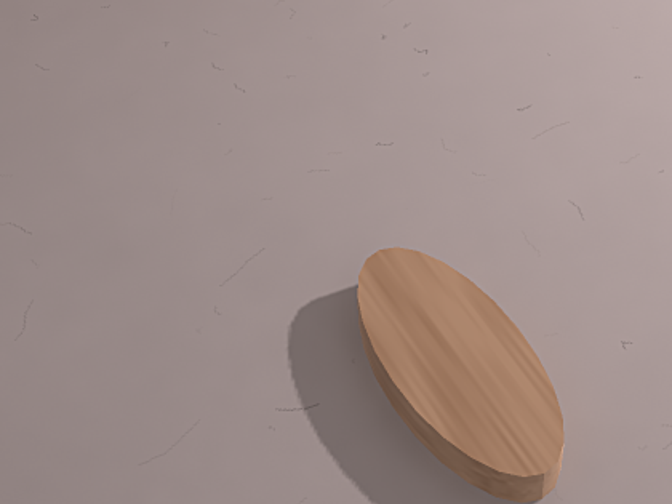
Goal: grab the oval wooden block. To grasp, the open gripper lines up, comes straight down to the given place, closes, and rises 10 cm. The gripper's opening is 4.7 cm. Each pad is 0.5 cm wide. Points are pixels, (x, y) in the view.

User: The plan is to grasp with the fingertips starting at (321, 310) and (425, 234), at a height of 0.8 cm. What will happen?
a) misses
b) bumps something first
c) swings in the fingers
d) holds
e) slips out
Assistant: e
